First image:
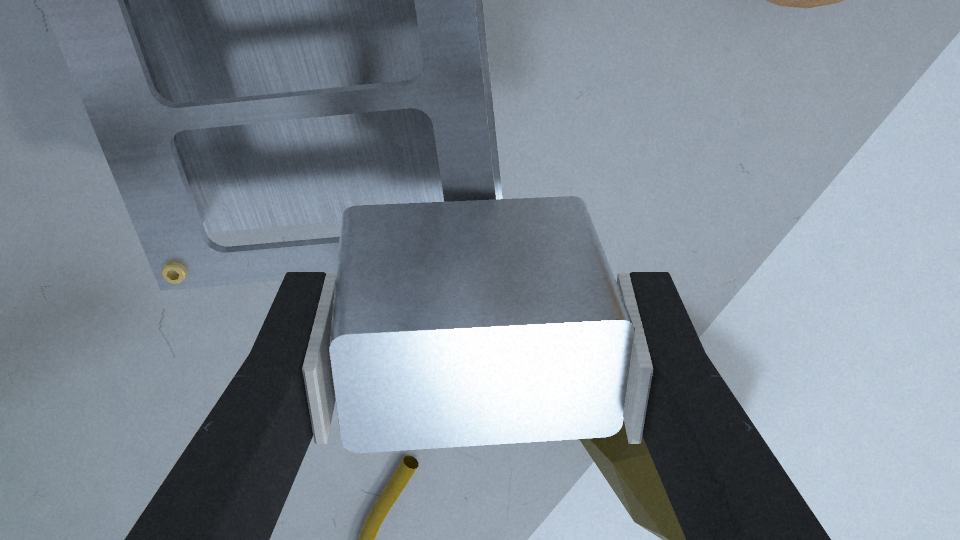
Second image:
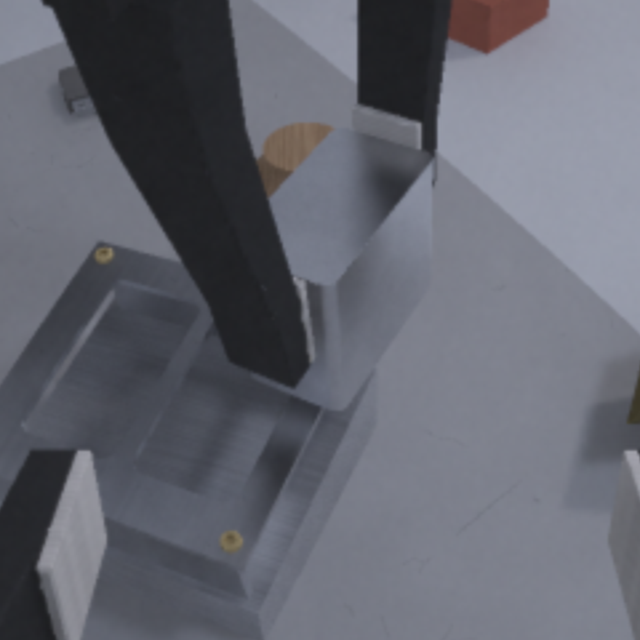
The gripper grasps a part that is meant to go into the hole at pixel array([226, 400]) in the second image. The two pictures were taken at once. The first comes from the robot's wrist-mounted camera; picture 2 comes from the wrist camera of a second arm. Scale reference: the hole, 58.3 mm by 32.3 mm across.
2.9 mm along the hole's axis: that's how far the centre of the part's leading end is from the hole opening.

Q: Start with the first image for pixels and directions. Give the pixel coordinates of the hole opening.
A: [312, 184]
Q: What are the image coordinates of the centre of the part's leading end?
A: [465, 256]
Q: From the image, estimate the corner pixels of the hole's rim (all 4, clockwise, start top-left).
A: [164, 132], [430, 106], [448, 232], [208, 254]
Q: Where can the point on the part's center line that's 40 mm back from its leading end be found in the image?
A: [480, 366]
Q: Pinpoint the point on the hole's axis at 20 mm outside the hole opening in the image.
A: [297, 232]
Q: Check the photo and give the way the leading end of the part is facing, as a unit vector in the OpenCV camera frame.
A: [-0.09, -0.56, 0.82]
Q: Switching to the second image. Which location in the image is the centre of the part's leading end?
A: [343, 326]
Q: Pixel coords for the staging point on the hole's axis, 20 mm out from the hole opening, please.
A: [214, 357]
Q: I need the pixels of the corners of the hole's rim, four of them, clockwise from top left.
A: [221, 307], [322, 336], [233, 506], [126, 468]
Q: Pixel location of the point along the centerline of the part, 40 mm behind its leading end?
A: [335, 219]
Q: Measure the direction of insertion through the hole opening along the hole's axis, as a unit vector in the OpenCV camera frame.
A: [0.06, 0.51, 0.86]
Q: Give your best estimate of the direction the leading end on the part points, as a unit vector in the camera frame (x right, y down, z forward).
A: [0.04, 0.59, 0.81]
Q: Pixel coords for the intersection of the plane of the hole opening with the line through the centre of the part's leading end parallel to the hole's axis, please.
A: [343, 332]
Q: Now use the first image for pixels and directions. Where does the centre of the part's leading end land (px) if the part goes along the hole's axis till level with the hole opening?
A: [465, 249]
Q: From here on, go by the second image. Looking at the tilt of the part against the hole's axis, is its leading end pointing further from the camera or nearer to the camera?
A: Nearer
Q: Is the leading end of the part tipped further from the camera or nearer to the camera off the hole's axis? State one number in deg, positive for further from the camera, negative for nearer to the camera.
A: -5
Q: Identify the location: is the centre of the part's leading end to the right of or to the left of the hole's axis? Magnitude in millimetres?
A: Right, 35.7 mm
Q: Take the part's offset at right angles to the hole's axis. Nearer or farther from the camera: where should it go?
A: nearer
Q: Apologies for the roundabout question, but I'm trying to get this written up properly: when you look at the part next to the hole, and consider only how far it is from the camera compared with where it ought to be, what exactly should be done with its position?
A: Move it closer to the camera
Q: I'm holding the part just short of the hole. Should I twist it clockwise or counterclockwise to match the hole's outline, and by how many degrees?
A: Counterclockwise, 6 degrees.
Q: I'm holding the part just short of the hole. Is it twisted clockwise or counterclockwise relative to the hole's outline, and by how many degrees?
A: Clockwise, 6 degrees.
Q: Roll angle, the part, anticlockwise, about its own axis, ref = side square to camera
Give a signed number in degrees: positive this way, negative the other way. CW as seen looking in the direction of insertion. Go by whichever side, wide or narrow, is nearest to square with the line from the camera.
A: -32
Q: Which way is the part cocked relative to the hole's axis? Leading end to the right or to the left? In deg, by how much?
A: Left, 2 degrees
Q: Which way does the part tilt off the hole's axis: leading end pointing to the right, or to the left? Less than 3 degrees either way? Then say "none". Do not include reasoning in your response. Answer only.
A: none
